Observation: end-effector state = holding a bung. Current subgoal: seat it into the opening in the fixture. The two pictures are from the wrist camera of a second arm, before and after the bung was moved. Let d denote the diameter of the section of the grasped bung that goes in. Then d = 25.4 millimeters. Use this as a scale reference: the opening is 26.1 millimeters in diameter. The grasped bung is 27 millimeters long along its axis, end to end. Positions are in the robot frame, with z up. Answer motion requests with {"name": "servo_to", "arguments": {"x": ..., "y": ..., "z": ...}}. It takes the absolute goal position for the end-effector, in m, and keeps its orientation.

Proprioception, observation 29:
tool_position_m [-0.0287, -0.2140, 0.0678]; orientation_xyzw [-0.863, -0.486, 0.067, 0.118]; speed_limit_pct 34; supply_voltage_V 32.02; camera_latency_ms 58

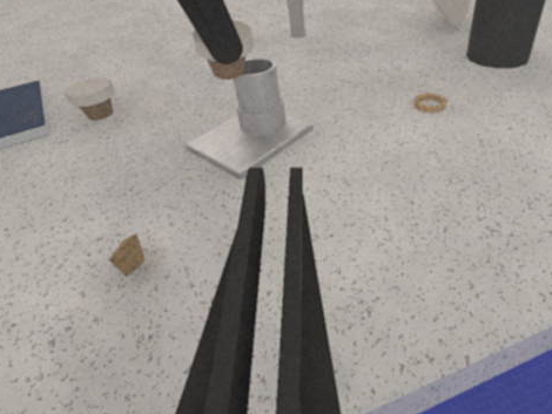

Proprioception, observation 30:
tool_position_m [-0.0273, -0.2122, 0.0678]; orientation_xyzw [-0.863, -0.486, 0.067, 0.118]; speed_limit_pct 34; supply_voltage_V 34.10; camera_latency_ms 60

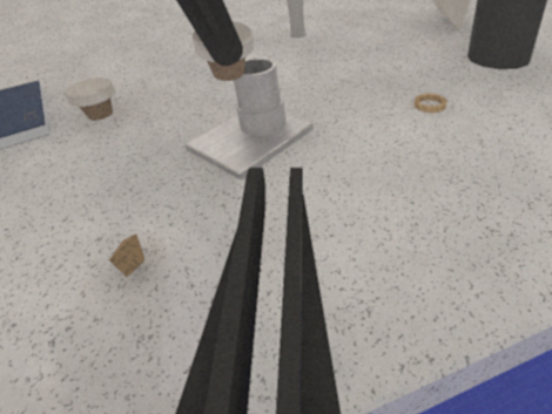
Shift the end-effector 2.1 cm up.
{"name": "servo_to", "arguments": {"x": -0.0273, "y": -0.2122, "z": 0.0888}}
